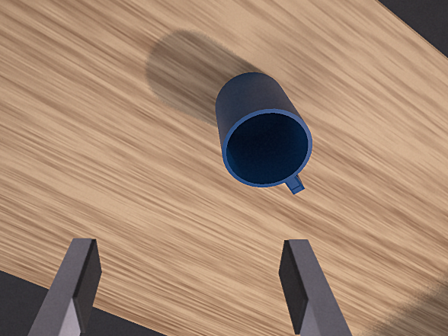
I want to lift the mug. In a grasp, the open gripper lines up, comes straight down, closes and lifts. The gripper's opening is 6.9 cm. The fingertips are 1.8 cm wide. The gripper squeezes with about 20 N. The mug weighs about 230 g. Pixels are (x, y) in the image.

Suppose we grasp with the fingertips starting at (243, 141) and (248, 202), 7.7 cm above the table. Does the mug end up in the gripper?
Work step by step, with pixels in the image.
Way in: clear.
The fingers overlap it by 2.1 cm from their tips.
Width at the pads: 1.2 cm
Once gripped, the pads press on it about 5° from head-on.
Weight: about 230 g
Center of mass: (259, 127), 3.3 cm horizontally from the middle of where it's gripped
The pads can hold that.
Answer: Yes.
